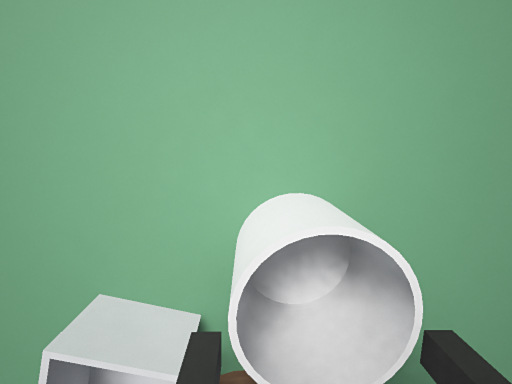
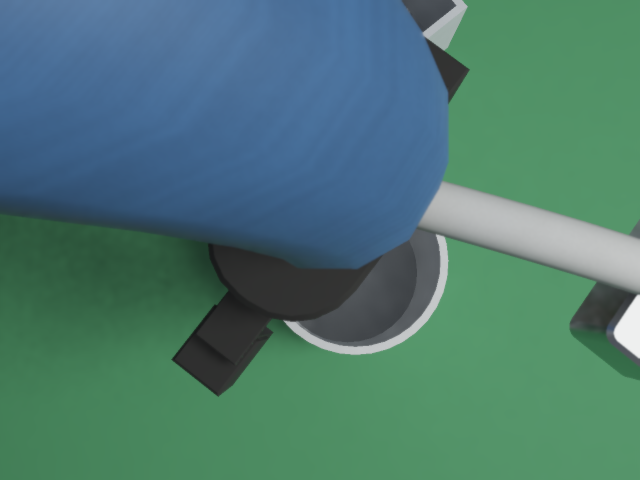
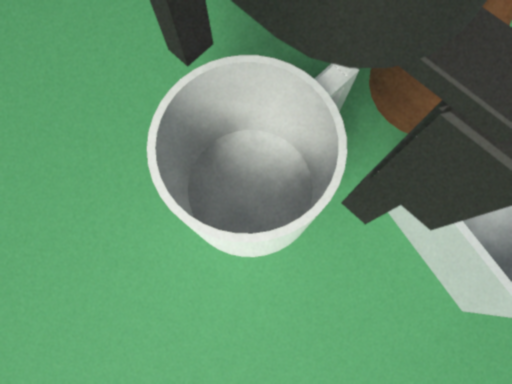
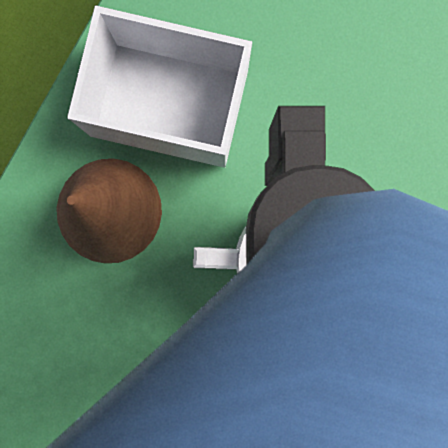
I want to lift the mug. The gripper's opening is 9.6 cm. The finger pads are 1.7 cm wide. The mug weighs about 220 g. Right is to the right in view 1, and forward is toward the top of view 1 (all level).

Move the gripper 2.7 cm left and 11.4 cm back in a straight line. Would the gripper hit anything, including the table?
No
